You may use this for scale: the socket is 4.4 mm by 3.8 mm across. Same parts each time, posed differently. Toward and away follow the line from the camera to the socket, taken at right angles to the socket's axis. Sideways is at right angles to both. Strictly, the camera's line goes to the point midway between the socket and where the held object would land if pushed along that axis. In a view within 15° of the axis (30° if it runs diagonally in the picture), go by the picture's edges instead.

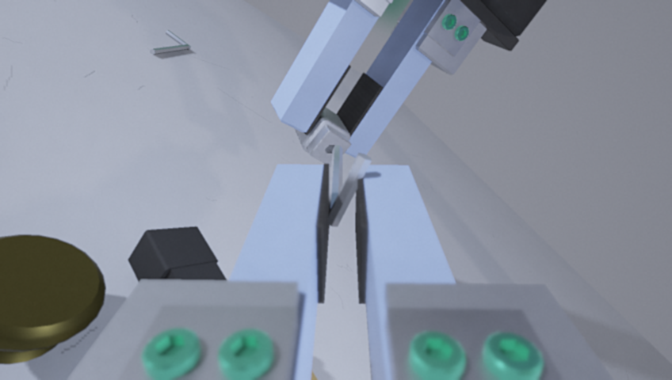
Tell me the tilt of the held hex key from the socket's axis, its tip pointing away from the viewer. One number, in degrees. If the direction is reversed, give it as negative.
19
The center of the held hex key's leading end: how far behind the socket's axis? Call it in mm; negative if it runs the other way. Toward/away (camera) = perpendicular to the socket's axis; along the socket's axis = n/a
-5
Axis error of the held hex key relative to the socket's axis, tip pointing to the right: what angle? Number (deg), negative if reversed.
10
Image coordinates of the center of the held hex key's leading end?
(337, 149)
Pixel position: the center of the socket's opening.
(330, 149)
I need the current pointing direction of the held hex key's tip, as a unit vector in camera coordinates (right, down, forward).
[0.01, -0.42, 0.91]

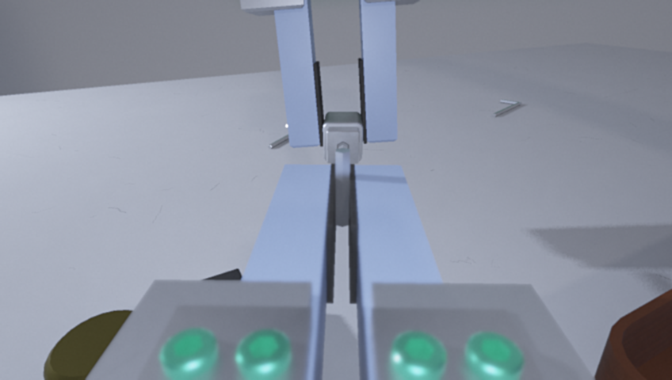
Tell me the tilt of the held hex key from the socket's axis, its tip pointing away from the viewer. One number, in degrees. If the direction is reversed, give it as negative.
0
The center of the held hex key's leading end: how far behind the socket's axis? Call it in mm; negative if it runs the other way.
0
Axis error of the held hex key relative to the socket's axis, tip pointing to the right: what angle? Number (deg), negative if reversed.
0
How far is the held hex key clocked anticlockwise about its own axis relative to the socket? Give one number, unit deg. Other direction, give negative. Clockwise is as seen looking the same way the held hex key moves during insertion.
0
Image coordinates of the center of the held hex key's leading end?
(342, 149)
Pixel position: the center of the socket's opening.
(342, 147)
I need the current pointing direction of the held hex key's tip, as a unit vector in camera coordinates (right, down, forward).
[0.01, -0.42, 0.91]

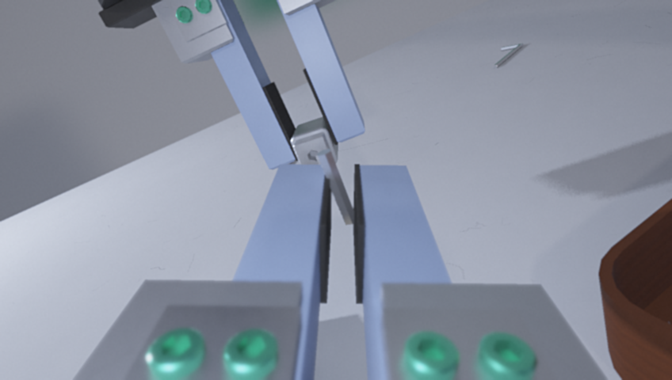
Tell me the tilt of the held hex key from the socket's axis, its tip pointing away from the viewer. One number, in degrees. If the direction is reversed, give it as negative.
6
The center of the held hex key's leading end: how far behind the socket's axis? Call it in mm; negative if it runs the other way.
-2
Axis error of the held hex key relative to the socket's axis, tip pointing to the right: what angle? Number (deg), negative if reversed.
-10
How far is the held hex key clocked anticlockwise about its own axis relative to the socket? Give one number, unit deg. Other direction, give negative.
1
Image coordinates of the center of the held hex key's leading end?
(320, 157)
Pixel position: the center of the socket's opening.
(313, 156)
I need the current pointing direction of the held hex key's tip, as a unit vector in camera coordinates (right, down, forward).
[-0.18, -0.35, 0.92]

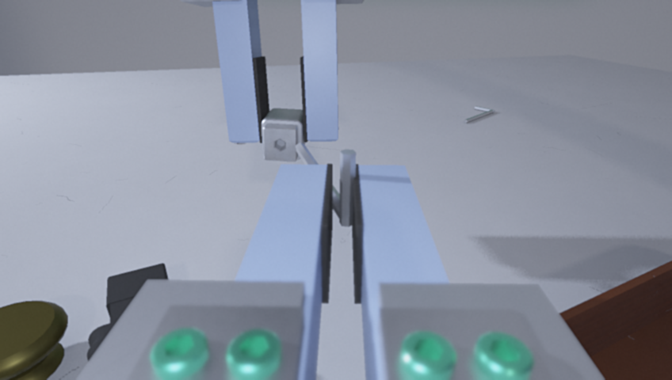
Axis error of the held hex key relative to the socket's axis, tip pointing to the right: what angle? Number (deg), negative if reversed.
-19
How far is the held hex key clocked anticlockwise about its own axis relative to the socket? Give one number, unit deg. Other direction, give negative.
3
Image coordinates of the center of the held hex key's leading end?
(300, 147)
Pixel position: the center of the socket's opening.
(279, 145)
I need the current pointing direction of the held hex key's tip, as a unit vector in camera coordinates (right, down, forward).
[-0.32, -0.43, 0.84]

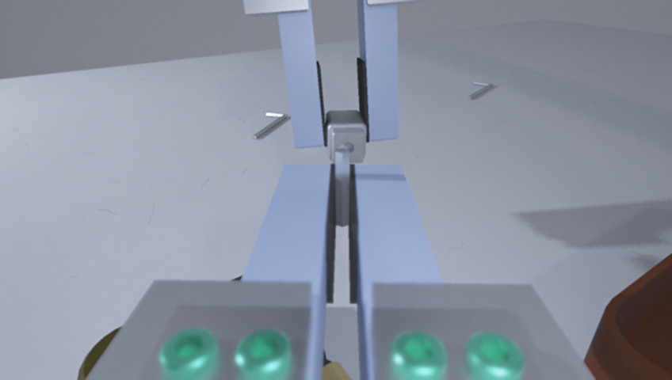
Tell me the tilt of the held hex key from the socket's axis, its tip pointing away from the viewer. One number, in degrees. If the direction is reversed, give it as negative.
5
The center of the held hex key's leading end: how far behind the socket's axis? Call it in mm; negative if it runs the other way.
-3
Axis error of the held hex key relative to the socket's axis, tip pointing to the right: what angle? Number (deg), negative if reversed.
5
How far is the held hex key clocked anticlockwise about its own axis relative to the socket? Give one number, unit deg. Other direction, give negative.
0
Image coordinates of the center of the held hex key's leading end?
(343, 149)
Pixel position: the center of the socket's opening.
(348, 148)
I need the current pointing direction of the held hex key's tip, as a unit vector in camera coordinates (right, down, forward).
[0.01, -0.42, 0.91]

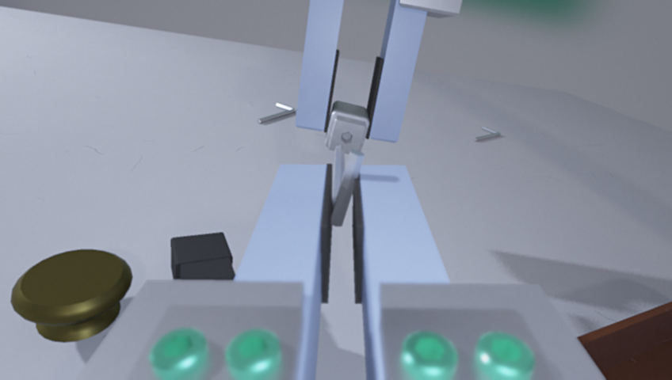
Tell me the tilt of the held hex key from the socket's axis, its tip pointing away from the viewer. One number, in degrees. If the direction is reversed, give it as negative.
1
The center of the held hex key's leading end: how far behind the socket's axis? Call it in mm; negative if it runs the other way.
2
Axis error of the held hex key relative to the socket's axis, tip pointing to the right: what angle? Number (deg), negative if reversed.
0
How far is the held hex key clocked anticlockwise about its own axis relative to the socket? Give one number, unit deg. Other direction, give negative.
-2
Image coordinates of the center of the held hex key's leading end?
(339, 149)
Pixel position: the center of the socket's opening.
(346, 138)
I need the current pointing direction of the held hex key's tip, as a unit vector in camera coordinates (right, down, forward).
[0.01, -0.42, 0.91]

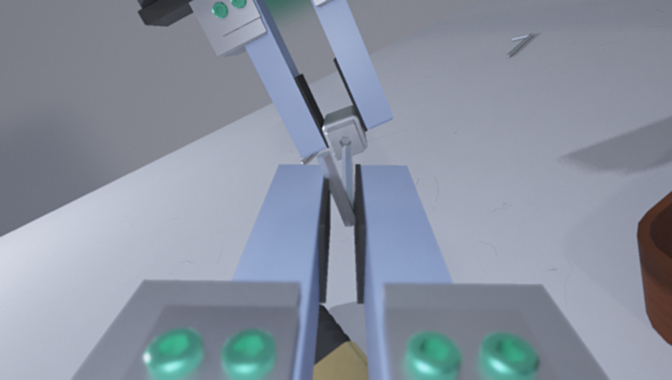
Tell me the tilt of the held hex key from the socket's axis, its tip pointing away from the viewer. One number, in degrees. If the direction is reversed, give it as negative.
0
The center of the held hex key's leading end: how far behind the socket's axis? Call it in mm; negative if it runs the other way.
-1
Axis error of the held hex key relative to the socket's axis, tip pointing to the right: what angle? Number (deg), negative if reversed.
0
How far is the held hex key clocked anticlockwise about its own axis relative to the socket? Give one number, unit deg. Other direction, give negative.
-1
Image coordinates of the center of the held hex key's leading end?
(347, 149)
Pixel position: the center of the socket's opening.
(345, 142)
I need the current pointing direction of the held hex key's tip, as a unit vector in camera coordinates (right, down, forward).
[0.01, -0.42, 0.91]

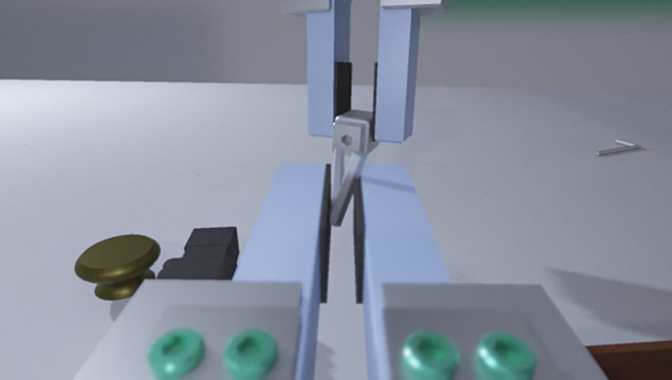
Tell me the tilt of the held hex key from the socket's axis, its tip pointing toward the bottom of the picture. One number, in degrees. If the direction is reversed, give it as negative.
-3
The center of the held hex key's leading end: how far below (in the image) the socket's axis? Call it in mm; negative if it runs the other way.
0
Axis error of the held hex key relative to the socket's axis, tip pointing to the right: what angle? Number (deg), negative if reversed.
-21
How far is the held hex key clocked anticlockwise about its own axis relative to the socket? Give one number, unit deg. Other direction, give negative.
-15
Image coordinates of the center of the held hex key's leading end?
(339, 149)
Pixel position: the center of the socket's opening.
(346, 140)
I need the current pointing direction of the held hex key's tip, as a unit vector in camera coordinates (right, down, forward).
[0.01, -0.42, 0.91]
